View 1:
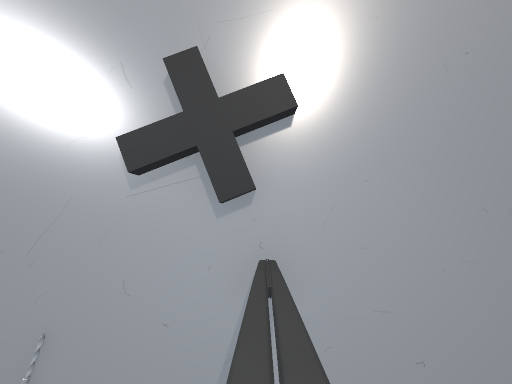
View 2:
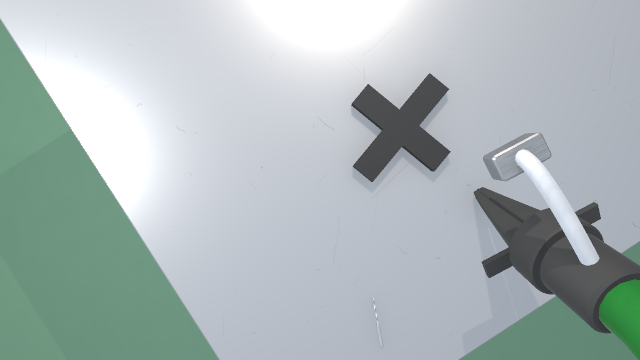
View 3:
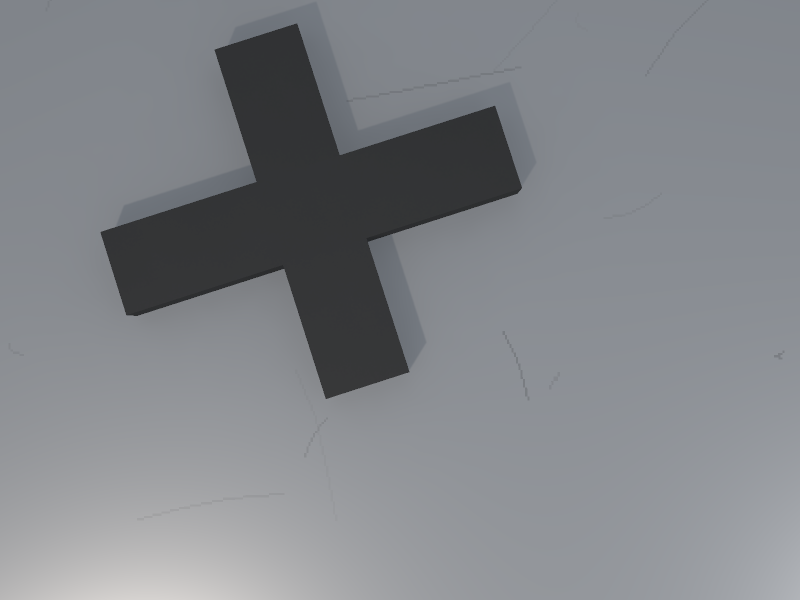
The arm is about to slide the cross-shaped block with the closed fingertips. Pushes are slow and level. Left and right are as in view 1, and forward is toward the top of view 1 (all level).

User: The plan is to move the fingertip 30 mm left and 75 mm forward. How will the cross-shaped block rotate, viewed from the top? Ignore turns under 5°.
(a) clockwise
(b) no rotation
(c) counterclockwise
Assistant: b

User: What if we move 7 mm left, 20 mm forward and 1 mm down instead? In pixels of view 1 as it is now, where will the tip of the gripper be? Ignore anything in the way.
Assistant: (258, 238)

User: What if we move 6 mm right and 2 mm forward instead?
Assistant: (274, 261)

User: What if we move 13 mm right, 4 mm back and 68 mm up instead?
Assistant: (308, 316)

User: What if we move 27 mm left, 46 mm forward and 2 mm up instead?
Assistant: (232, 204)

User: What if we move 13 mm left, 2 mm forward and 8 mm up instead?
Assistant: (250, 264)

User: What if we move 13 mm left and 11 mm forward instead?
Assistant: (249, 250)
